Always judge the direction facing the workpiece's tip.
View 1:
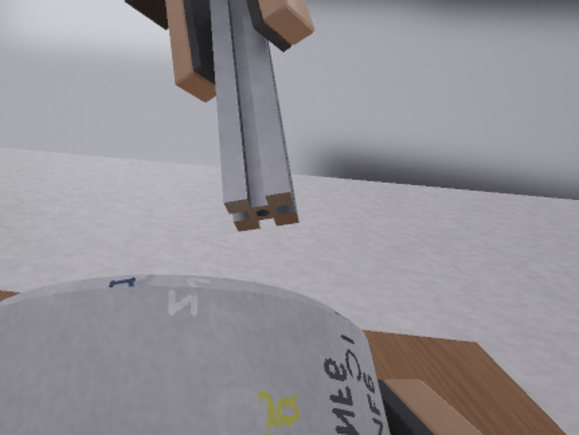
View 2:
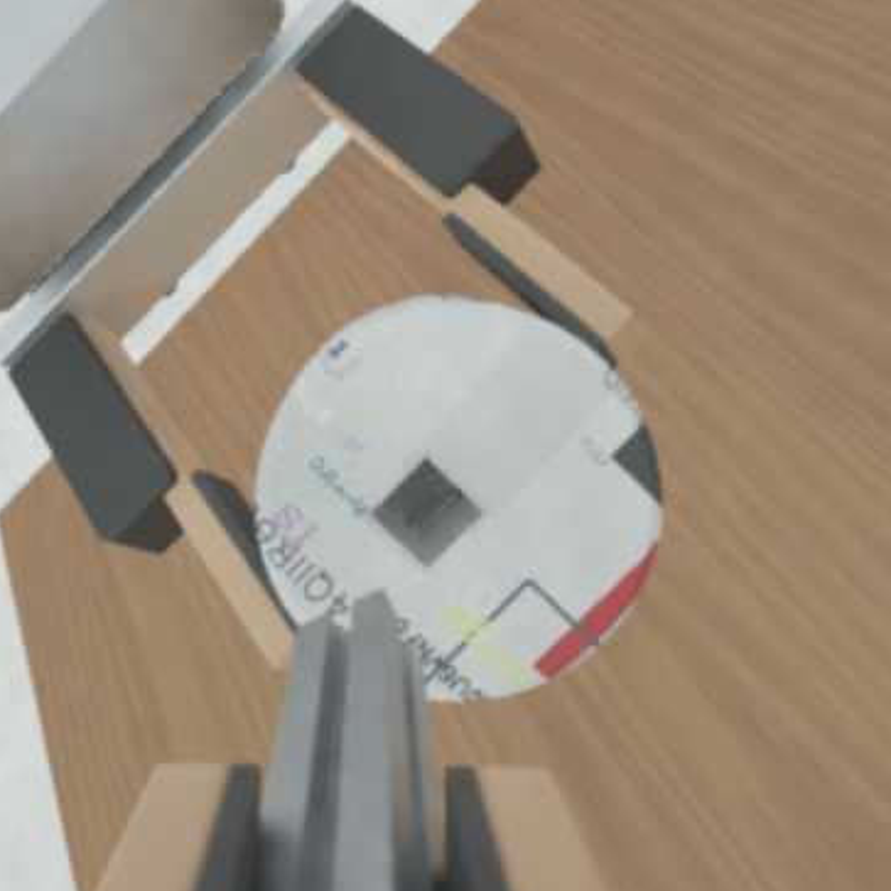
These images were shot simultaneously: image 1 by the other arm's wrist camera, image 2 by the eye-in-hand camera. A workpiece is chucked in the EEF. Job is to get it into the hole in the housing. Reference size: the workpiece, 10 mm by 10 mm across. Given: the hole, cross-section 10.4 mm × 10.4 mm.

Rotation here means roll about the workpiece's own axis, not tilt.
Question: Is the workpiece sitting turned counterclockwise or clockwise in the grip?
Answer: Clockwise

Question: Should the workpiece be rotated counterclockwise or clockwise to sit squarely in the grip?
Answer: Counterclockwise
